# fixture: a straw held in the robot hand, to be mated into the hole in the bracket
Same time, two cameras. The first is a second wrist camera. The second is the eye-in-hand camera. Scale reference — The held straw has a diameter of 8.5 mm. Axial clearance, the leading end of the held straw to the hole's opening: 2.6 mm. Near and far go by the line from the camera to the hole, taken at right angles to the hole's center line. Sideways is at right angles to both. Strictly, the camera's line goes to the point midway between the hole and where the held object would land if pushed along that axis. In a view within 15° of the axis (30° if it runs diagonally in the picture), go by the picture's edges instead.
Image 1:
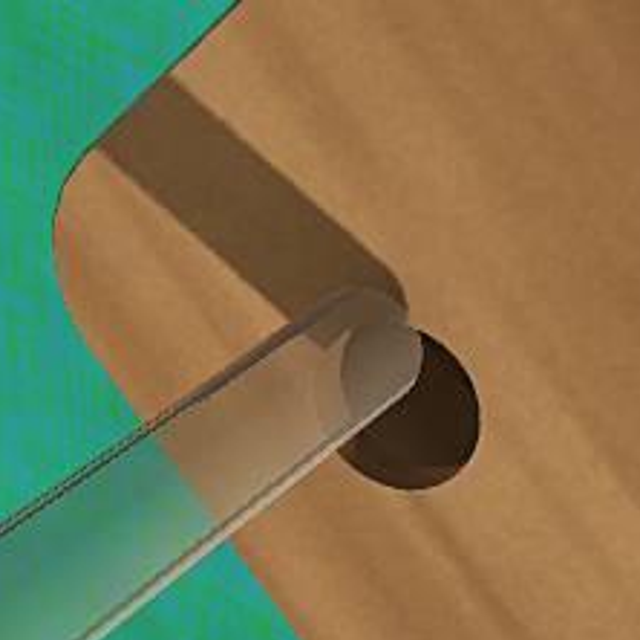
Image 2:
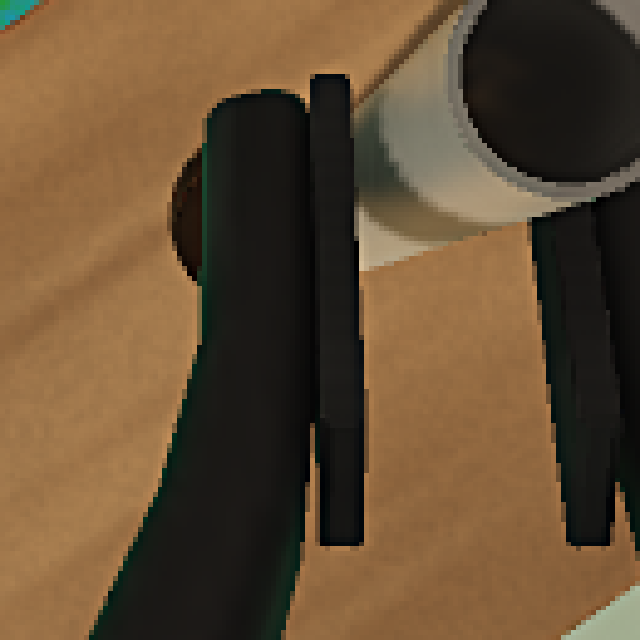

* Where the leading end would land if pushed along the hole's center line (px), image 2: [351, 208]
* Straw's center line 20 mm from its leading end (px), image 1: [213, 458]
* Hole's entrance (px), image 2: [266, 216]
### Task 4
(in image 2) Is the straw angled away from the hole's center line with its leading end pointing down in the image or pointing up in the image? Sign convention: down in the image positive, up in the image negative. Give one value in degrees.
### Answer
-1
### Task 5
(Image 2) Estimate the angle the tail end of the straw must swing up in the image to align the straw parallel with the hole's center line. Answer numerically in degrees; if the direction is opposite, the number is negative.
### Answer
1
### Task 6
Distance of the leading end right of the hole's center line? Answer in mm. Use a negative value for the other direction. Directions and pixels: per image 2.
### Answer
6
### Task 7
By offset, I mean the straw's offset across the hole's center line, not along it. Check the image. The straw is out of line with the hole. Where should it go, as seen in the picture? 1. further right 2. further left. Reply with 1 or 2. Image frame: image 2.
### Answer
2
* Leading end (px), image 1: [363, 346]
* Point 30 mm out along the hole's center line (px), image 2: [269, 180]
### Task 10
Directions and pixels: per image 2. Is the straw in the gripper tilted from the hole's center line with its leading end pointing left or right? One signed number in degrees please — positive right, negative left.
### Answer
-2
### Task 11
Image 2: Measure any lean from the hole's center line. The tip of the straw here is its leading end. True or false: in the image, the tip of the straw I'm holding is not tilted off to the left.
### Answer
False
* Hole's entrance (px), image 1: [395, 407]
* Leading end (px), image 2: [352, 205]
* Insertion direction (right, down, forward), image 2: [0.00, 0.14, 0.99]
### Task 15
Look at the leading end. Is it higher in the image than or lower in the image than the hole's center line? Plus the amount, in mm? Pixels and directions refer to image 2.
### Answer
1 mm higher
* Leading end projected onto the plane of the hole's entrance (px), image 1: [381, 332]
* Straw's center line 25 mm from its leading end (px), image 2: [386, 185]
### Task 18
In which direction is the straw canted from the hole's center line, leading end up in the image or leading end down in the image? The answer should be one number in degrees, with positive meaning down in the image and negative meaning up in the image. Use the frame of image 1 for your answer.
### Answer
1
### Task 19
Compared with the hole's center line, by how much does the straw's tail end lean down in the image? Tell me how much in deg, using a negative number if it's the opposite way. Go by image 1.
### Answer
-1
